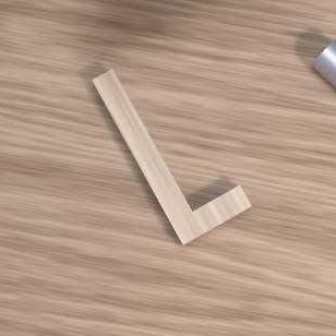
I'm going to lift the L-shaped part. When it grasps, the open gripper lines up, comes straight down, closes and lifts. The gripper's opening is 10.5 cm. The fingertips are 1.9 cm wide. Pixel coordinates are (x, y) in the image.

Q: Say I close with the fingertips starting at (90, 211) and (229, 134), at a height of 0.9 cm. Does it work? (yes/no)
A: yes
